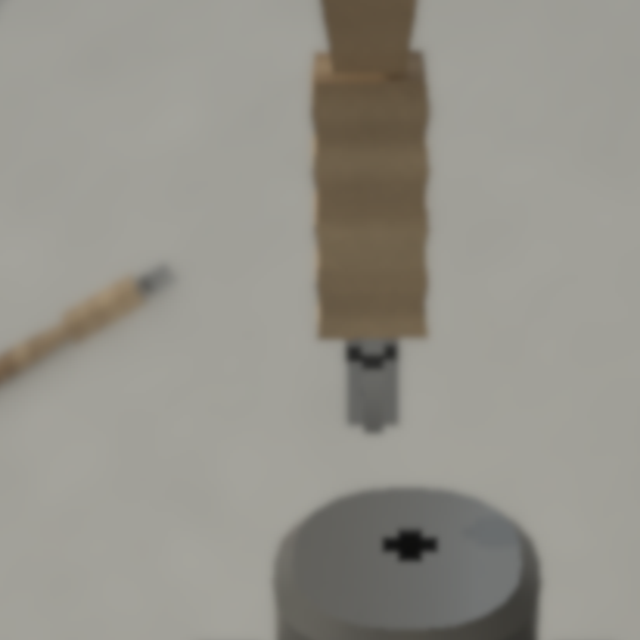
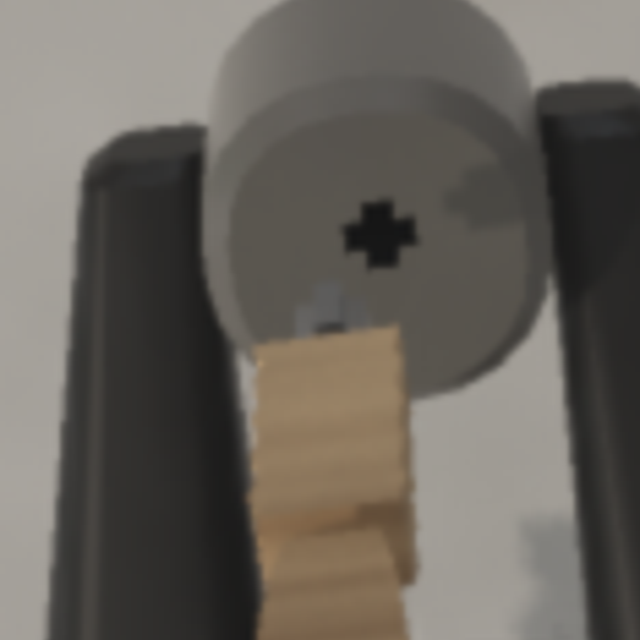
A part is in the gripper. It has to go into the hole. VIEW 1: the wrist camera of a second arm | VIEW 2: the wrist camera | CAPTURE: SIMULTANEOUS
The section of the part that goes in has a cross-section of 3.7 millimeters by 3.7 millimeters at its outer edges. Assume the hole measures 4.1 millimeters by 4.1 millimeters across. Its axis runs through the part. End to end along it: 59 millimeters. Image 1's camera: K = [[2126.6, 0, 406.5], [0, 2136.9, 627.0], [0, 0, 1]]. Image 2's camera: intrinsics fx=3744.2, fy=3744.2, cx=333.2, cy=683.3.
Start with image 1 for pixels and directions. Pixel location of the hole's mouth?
[410, 544]
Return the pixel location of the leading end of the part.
[373, 420]
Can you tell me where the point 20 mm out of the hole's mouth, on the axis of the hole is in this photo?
[410, 303]
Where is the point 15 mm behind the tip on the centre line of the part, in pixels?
[371, 227]
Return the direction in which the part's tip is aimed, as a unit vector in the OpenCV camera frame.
[0.00, 0.78, 0.62]
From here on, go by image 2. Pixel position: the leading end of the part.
[332, 311]
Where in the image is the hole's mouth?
[380, 234]
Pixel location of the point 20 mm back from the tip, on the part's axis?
[334, 490]
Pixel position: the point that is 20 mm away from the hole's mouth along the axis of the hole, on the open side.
[385, 398]
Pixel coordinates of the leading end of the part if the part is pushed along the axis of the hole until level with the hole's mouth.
[331, 230]
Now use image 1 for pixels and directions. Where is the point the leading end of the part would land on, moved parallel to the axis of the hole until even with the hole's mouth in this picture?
[374, 540]
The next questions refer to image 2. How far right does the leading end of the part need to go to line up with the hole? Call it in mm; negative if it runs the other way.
+2.7
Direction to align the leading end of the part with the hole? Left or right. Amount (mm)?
2.7 mm right
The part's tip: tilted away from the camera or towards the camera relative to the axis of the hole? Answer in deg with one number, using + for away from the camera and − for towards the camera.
0
